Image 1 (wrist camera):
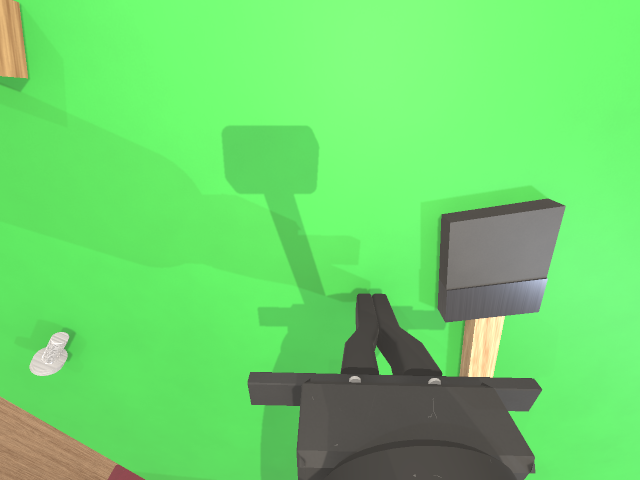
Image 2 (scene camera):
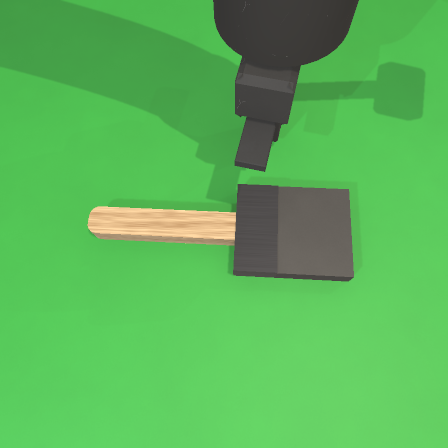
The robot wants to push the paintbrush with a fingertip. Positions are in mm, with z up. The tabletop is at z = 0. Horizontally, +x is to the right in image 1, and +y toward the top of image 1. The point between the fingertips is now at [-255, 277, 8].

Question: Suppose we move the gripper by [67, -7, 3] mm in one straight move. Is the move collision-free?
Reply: No.
